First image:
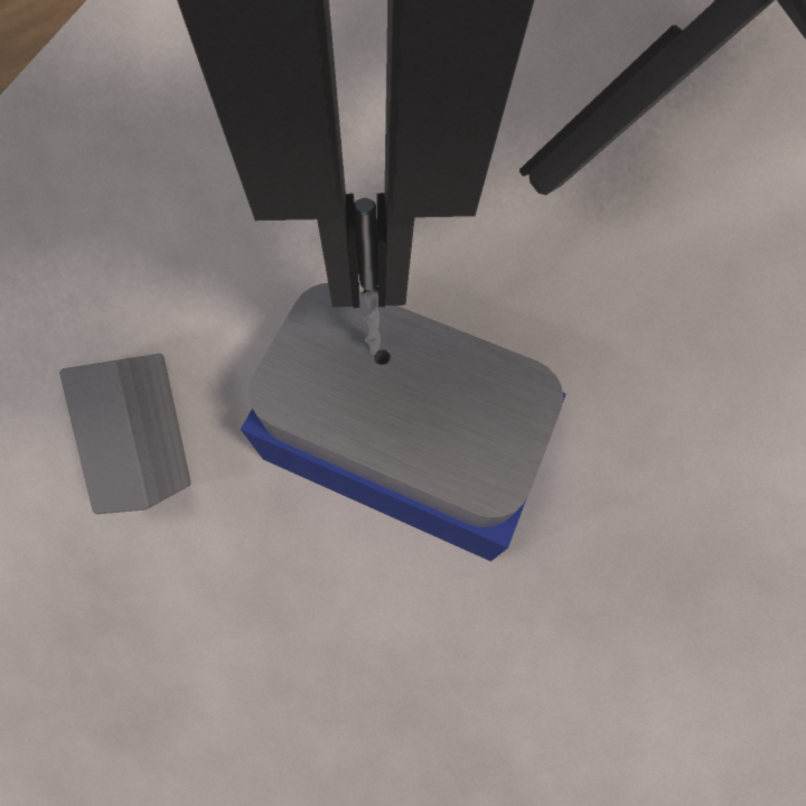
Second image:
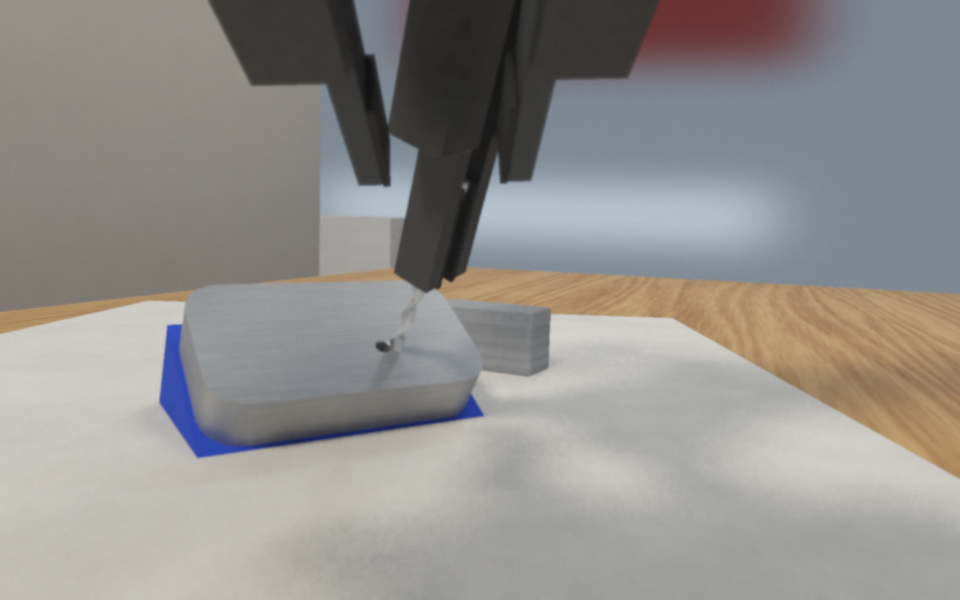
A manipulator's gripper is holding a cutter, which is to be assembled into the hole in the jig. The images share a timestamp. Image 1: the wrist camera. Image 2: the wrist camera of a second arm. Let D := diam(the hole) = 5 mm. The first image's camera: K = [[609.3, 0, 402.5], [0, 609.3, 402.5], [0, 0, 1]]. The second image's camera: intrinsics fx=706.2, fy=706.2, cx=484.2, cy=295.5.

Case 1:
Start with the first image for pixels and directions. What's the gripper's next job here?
Swing the cutter's back end 2° to the near side, pivoting on its leading end. Move the cutter 3 mm right and 3 mm to the near side. Then push it straight in.
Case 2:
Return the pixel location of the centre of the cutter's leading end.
(373,348)
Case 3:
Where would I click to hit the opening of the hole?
(382,356)
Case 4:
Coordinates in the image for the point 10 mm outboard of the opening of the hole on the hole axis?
(381,341)
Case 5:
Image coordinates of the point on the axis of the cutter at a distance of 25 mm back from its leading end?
(370,304)
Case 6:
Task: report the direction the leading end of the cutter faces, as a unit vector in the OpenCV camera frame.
[-0.02, 0.39, 0.92]
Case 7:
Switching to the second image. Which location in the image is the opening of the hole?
(383,346)
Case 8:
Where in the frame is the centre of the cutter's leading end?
(395,347)
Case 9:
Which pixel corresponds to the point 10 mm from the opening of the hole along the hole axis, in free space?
(391,322)
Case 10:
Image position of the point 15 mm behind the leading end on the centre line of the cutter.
(408,312)
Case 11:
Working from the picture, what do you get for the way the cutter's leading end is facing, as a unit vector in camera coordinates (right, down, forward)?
[-0.35, 0.75, 0.57]
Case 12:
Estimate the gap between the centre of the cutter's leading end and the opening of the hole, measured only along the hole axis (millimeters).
0
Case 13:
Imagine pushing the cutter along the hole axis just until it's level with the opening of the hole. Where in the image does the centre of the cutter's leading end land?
(395,348)
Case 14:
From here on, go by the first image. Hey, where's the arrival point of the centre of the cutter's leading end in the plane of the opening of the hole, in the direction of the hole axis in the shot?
(373,349)
